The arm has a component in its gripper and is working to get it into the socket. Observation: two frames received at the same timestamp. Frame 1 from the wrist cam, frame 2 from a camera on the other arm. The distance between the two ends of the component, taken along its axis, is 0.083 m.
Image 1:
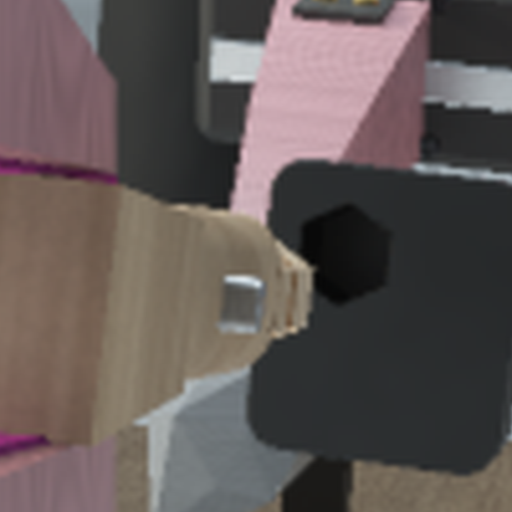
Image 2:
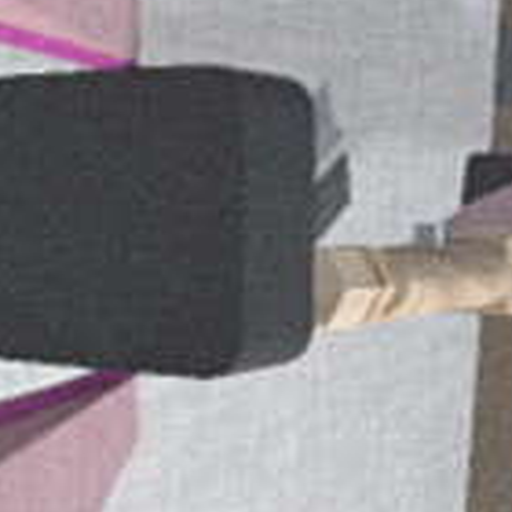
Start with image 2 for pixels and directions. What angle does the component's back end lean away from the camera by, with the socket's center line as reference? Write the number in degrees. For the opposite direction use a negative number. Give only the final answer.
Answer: -2
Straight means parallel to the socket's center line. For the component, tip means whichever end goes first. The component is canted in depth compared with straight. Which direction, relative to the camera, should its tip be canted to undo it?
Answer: Toward the camera
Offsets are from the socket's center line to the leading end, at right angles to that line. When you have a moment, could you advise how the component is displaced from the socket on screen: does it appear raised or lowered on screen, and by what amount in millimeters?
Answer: Lowered, 3.2 mm
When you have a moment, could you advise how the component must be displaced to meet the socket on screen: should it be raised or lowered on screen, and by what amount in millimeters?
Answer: Raised, 3.2 mm
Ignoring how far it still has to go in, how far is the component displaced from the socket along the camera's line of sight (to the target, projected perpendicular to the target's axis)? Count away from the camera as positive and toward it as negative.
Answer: +4.4 mm
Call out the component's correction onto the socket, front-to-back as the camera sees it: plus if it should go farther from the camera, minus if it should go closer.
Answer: -4.4 mm
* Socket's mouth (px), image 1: [343, 254]
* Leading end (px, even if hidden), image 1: [264, 291]
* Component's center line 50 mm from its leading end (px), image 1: [134, 296]
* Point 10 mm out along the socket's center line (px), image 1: [328, 256]
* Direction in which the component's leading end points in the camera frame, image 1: [0.18, 0.00, 0.98]
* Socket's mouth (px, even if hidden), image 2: [228, 271]
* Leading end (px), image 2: [308, 288]
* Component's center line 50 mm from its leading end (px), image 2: [457, 275]
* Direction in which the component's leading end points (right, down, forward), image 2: [-0.49, -0.02, -0.87]
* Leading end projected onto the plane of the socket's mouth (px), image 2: [199, 300]
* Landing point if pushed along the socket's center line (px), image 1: [312, 281]
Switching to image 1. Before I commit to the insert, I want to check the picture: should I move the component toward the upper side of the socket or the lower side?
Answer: Move it toward the upper side in the picture.
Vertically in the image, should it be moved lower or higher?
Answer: Higher
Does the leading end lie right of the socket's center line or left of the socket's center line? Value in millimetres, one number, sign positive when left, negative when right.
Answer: 4.1
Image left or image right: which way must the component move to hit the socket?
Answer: Image right
